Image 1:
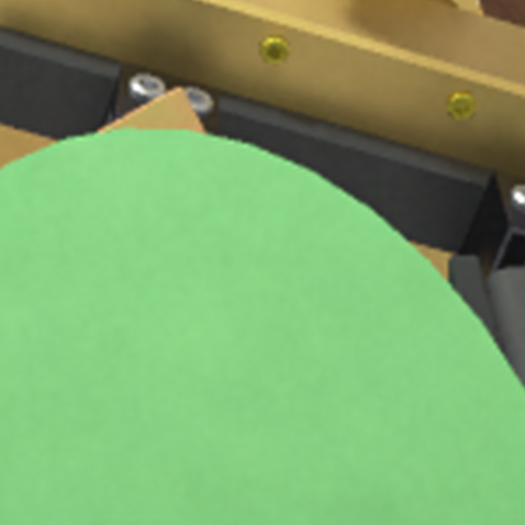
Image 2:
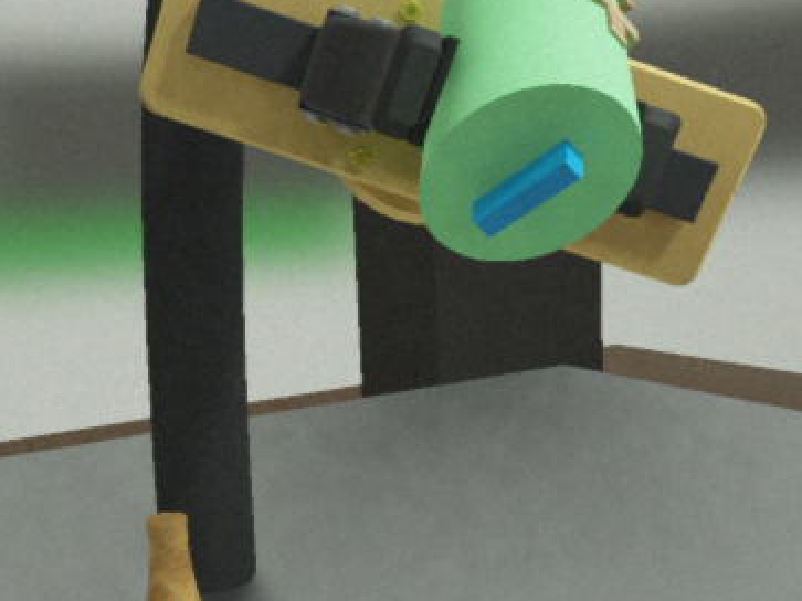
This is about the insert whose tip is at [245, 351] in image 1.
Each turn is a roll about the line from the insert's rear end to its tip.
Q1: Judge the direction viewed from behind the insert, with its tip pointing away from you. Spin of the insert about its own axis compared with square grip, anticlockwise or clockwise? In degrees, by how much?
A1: anticlockwise, 27.7°

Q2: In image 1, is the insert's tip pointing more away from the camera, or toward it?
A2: away
